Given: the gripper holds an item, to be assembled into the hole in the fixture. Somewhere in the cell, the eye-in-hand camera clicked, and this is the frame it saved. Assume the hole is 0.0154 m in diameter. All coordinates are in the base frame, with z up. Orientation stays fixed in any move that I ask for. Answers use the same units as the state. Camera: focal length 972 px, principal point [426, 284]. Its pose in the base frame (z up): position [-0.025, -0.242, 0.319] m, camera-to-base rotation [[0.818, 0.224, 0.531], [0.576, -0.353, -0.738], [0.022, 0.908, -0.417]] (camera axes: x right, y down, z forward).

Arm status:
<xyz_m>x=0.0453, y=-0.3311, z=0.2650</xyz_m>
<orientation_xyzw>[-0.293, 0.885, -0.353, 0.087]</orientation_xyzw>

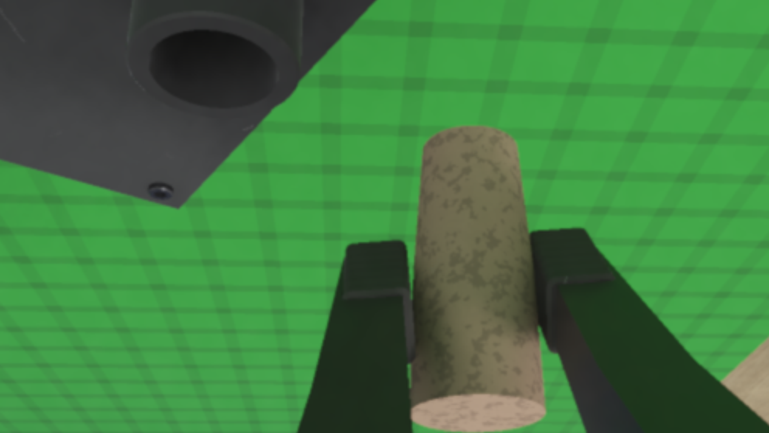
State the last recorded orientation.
[-0.293, 0.885, -0.353, 0.087]

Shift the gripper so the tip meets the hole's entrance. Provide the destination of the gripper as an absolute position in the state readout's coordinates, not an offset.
x=0.0130, y=-0.3396, z=0.2604
